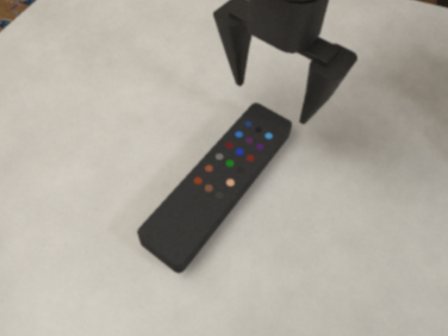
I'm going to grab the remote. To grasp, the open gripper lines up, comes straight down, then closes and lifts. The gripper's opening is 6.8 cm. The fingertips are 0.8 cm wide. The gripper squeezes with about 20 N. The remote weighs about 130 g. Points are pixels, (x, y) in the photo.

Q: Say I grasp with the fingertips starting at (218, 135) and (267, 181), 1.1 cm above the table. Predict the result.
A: It's held firmly, and lifts cleanly.
